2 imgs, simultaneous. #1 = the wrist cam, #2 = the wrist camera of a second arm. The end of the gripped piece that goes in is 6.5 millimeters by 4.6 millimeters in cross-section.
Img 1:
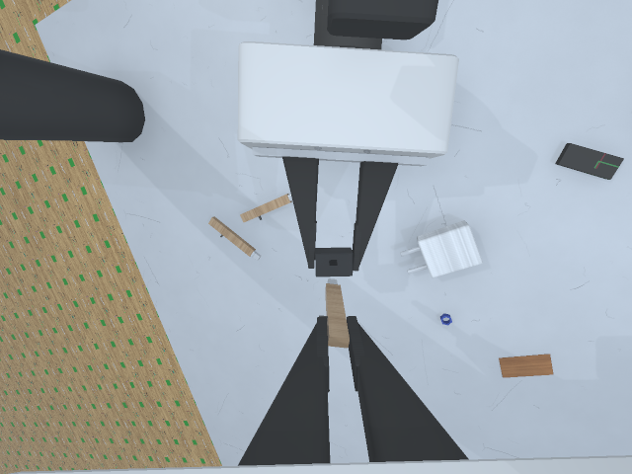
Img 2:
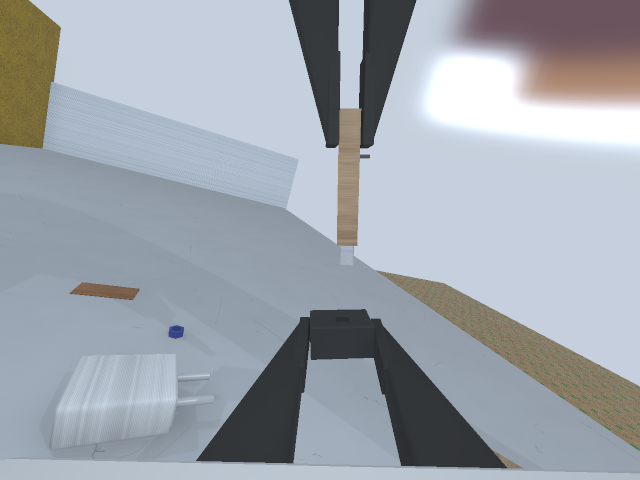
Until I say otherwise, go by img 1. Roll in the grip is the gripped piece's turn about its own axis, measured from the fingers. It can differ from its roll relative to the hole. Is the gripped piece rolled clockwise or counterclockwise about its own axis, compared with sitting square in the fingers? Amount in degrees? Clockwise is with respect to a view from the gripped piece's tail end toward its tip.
Unclear from this view: somewhere between 31° clockwise and 1° clockwise. I'd look again from closer, or from another side.
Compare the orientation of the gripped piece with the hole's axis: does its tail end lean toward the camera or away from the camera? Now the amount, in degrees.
0°
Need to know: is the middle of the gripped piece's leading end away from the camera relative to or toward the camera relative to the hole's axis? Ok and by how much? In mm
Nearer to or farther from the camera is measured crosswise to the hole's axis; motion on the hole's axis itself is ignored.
away, 4 mm
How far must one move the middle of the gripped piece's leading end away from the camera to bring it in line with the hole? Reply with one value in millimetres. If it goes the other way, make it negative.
-4
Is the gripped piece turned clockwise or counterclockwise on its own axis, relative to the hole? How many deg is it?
Unclear from this view: probably between 13° clockwise and 17° counterclockwise. I'd look again from closer, or from another side.
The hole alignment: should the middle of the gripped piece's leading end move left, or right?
right
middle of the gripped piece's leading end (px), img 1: [332, 281]
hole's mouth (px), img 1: [333, 262]
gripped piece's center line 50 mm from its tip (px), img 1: [336, 319]
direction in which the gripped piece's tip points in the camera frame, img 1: [-0.01, -0.25, 0.97]
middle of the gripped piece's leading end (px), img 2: [346, 263]
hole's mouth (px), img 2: [342, 319]
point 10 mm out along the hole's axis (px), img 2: [342, 299]
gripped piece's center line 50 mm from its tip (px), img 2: [349, 156]
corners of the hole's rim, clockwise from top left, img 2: [334, 317], [348, 316], [349, 321], [335, 321]
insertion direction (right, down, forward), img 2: [-0.01, 0.98, 0.18]
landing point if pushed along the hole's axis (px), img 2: [345, 315]
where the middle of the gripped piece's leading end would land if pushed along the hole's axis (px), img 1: [330, 268]
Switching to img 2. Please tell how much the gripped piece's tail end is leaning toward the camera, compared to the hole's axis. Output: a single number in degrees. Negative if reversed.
0
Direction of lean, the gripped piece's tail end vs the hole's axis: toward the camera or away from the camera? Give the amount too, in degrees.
0°
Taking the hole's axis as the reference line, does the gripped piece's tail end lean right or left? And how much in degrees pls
0°
